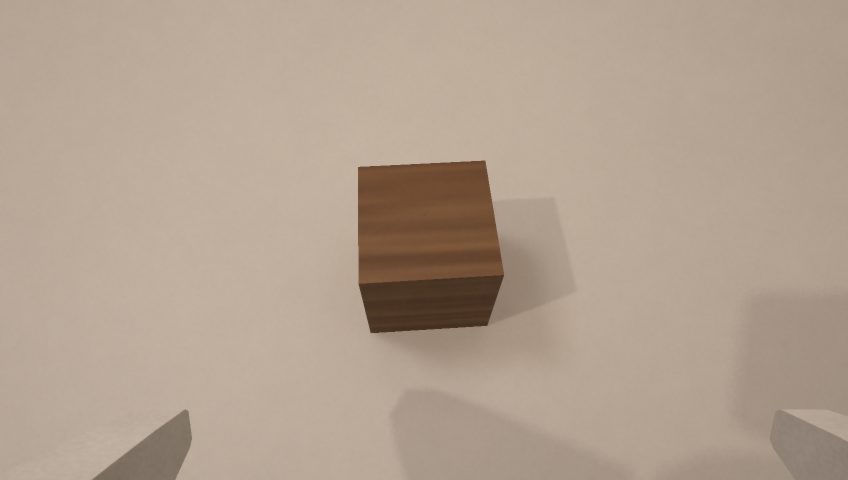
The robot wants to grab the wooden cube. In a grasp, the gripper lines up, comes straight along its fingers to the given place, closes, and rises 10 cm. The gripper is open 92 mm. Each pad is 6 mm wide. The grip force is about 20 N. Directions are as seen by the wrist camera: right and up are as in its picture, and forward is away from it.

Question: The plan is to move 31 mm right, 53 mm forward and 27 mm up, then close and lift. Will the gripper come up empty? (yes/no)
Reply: yes

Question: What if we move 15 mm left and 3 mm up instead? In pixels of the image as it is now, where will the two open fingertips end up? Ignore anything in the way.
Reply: (94, 404) and (677, 404)

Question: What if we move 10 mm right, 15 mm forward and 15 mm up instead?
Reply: (279, 315) and (769, 316)

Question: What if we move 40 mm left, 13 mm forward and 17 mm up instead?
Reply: (7, 304) and (508, 305)
